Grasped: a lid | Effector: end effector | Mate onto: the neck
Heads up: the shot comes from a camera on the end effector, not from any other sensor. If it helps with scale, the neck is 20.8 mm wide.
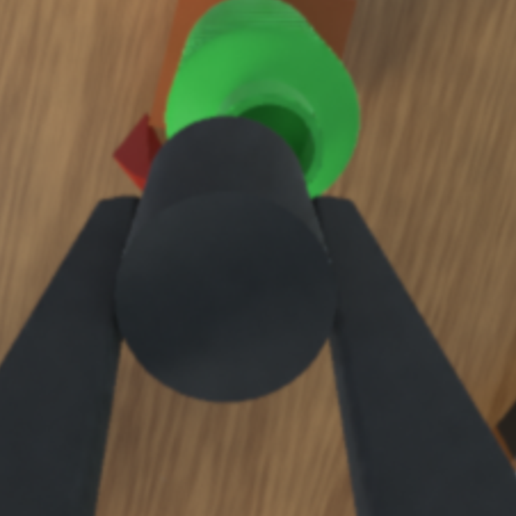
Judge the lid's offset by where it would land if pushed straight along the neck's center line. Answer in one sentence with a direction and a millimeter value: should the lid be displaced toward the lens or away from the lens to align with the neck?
It should be displaced 2.5 mm toward the lens.

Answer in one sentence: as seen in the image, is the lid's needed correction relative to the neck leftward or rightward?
Its needed correction is rightward.
